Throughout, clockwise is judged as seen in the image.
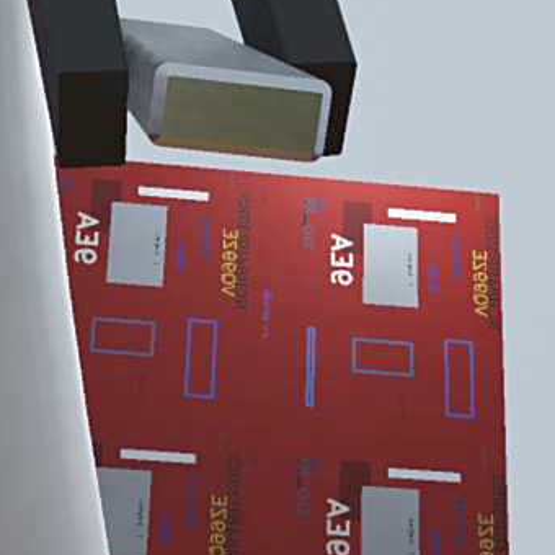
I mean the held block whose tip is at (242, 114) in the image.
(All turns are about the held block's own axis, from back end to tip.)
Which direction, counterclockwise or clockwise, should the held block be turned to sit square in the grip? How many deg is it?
counterclockwise, 9°
